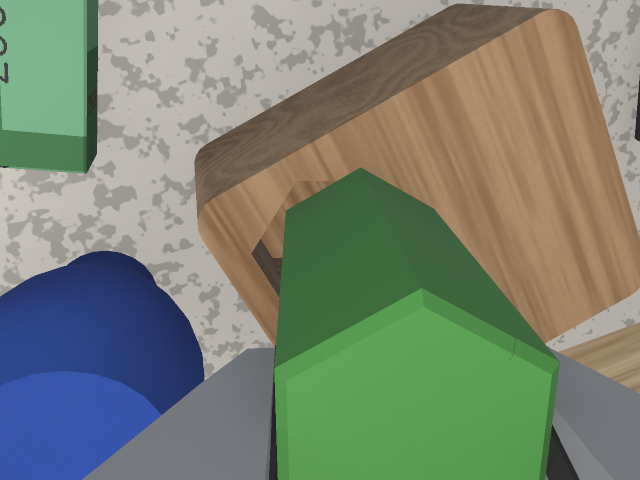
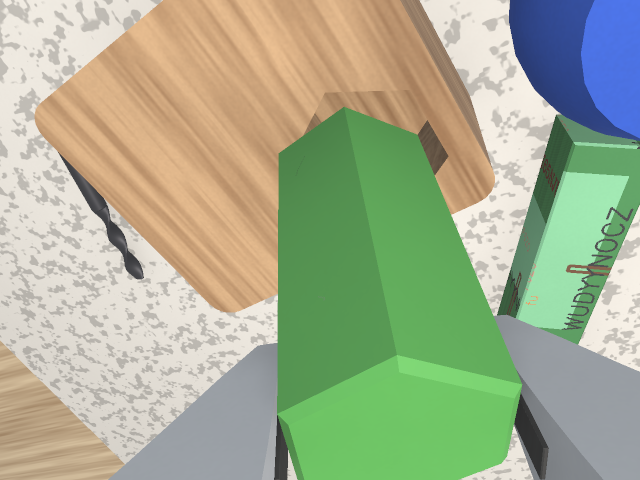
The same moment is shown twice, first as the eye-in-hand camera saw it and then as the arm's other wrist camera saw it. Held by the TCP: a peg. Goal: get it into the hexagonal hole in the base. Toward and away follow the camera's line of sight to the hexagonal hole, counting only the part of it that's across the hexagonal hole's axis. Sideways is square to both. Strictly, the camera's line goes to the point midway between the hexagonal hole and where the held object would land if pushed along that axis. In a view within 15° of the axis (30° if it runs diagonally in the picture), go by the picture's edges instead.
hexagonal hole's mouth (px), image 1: (335, 250)
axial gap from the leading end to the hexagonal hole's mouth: 0.4 cm

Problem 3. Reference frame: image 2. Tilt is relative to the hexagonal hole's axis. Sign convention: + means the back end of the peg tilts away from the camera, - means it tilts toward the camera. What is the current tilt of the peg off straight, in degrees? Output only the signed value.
+3

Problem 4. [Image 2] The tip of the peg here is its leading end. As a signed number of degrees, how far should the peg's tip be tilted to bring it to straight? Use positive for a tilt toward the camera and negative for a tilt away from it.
-3°
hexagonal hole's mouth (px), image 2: (368, 157)
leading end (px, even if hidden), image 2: (350, 174)
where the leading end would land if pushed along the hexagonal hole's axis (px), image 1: (353, 240)
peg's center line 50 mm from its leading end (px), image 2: (387, 366)
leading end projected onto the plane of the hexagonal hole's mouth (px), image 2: (351, 166)
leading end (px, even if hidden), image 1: (358, 248)
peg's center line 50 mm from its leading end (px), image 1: (398, 381)
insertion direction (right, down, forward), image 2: [0.12, -0.58, 0.80]
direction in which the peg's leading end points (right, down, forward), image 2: [-0.06, -0.63, 0.77]

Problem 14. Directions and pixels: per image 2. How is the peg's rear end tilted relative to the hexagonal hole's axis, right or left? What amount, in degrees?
right, 10 degrees

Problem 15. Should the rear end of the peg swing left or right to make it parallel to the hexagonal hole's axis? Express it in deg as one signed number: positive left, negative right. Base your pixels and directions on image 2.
10

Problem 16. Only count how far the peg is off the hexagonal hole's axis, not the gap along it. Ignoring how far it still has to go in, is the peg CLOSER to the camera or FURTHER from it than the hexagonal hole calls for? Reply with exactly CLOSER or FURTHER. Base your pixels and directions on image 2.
FURTHER
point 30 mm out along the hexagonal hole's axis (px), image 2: (361, 237)

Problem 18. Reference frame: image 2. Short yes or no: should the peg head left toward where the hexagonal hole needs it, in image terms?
No

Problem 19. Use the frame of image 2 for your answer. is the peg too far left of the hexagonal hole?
yes
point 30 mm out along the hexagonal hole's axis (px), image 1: (377, 324)
